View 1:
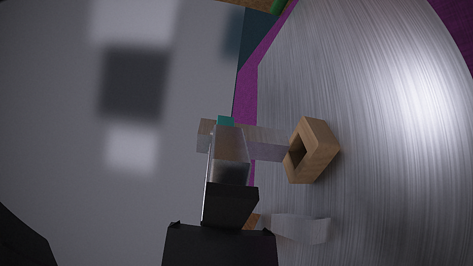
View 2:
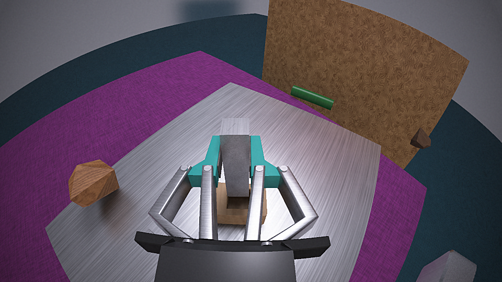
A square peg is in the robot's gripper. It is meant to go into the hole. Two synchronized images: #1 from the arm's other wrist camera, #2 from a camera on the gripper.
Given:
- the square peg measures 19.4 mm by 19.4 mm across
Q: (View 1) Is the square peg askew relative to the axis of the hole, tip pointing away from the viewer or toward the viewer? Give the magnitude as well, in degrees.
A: Toward, 5.1°
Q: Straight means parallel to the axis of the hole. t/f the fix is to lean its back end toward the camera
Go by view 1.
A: true
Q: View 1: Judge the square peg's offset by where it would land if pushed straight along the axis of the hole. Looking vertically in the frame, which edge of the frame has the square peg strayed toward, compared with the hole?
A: The top edge
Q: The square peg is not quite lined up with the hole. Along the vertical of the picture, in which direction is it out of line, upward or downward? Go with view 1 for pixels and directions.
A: Upward
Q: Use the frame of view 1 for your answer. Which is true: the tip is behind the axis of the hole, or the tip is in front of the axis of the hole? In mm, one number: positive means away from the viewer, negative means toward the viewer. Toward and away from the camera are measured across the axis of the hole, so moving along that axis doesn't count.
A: +4.5
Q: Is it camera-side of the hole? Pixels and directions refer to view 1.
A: No.
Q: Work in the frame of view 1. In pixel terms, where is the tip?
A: [283, 146]
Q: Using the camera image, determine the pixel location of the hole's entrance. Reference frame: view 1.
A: [296, 151]
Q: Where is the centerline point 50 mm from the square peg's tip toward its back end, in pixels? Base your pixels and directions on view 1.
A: [224, 138]
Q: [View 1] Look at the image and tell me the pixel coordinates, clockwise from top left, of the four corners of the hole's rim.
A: [297, 132], [306, 151], [294, 169], [287, 150]
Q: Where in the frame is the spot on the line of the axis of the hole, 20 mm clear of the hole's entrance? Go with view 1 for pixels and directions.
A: [275, 148]
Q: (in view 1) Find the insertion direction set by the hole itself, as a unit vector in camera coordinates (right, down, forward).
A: [0.97, 0.13, 0.20]
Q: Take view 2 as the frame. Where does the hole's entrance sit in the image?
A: [239, 198]
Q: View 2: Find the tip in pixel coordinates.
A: [238, 188]
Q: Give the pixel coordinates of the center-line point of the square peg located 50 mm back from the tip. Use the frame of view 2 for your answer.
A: [236, 148]
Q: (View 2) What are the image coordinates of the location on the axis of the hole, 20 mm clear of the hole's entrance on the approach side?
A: [239, 187]
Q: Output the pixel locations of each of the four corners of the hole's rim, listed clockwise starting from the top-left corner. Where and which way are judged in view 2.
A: [228, 188], [250, 188], [250, 208], [226, 207]
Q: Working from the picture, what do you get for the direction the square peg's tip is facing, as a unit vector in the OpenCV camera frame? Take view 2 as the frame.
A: [0.00, 0.77, 0.64]
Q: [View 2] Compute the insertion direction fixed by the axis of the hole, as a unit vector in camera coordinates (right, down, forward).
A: [-0.05, 0.72, 0.70]
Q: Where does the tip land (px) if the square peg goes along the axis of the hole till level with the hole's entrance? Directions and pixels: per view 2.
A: [238, 193]
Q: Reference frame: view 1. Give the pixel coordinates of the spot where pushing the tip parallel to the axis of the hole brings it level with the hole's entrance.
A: [293, 147]
